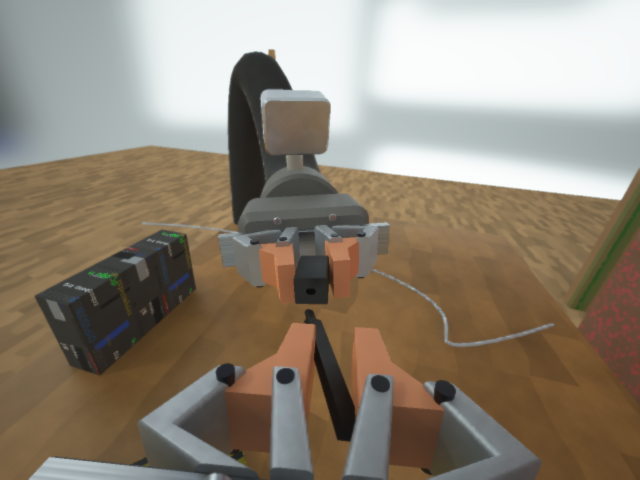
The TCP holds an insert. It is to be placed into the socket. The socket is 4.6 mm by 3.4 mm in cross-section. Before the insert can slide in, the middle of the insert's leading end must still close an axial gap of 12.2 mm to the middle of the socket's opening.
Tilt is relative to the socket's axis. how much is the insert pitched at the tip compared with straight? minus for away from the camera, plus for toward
-3°
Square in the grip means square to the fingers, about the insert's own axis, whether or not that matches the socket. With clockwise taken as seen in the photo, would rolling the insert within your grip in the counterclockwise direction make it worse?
No
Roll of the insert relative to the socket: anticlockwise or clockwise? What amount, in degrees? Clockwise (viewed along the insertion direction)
Can't tell exactly from this view: somewhere between 45 degrees clockwise and 14 degrees clockwise. I'd look again from closer, or from another side.
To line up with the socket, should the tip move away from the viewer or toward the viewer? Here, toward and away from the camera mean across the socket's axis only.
toward
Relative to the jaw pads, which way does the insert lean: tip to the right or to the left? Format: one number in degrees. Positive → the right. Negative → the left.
-18
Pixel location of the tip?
(309, 312)
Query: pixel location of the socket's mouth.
(310, 291)
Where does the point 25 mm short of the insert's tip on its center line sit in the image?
(324, 356)
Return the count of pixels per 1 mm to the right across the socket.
2.2
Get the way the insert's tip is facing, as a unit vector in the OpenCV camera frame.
[-0.24, -0.35, 0.90]
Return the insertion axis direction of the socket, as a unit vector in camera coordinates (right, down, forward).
[0.06, -0.36, 0.93]
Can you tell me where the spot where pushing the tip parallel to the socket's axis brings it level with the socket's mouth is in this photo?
(311, 295)
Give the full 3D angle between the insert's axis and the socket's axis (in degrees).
17
